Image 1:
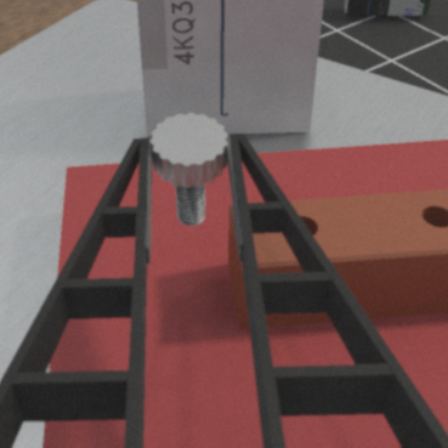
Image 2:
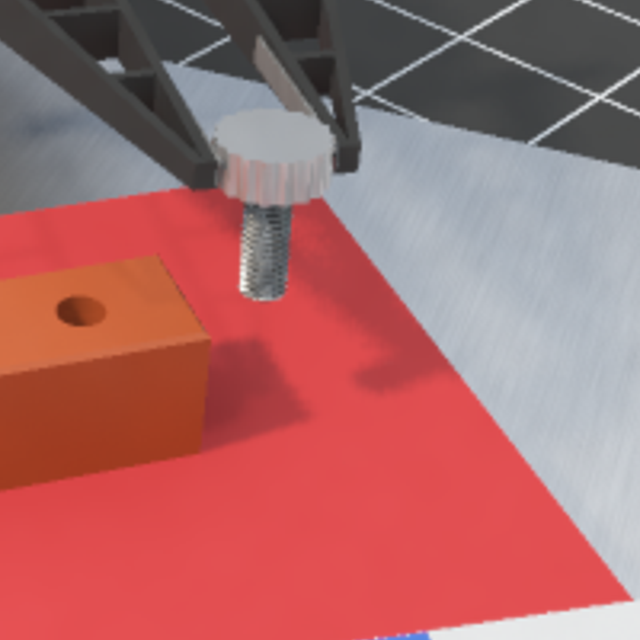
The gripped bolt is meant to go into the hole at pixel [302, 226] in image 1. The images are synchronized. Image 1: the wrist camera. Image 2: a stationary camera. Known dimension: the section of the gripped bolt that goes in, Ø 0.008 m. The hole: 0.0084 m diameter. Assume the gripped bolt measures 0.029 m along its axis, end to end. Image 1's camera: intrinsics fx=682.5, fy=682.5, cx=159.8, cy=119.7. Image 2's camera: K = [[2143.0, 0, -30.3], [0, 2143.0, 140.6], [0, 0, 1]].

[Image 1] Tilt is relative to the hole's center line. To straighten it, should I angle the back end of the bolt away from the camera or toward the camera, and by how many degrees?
Away from the camera, 5 degrees
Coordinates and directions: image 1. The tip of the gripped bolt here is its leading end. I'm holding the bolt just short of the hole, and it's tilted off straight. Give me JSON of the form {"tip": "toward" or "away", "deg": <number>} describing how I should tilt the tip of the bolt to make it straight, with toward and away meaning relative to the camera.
{"tip": "toward", "deg": 5}
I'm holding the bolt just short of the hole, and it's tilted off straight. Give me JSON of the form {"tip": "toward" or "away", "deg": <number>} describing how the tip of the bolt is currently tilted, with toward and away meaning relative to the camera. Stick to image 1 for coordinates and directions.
{"tip": "away", "deg": 5}
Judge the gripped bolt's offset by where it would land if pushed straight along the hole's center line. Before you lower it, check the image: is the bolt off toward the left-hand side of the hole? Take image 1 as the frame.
Yes
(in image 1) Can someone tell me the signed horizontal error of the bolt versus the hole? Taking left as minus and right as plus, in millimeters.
-30 mm
